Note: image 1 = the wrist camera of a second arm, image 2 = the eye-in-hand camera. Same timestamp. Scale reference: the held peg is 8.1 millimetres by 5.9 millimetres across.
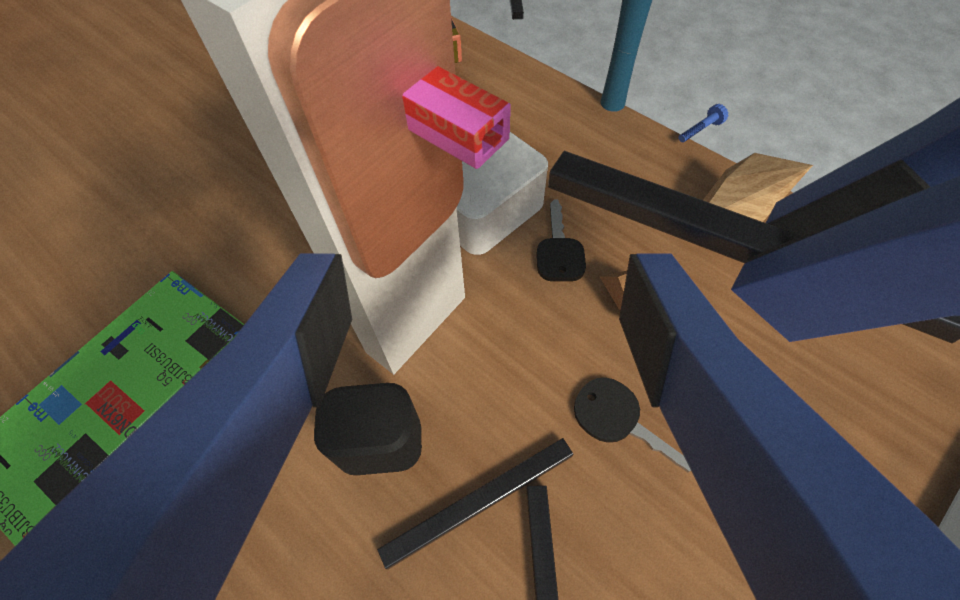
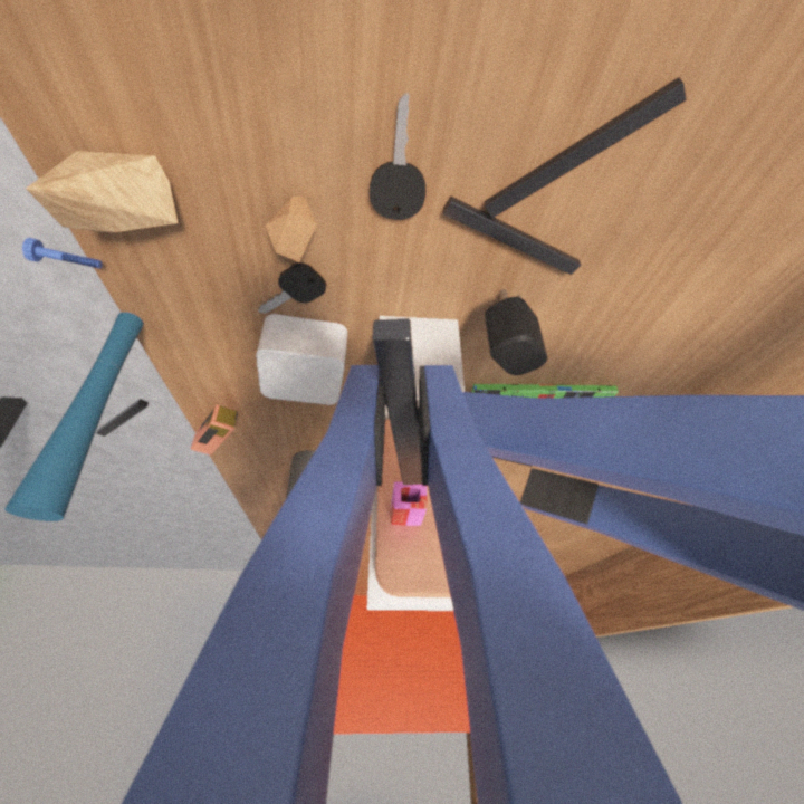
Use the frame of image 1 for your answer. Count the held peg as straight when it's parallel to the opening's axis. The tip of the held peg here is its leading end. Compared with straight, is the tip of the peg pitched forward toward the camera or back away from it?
The tip is pitched forward toward the camera.
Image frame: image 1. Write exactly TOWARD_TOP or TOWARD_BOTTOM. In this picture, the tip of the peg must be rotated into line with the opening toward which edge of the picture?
TOWARD_TOP
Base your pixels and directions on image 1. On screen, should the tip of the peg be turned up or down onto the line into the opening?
up
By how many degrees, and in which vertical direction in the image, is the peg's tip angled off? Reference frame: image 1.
7.6° down
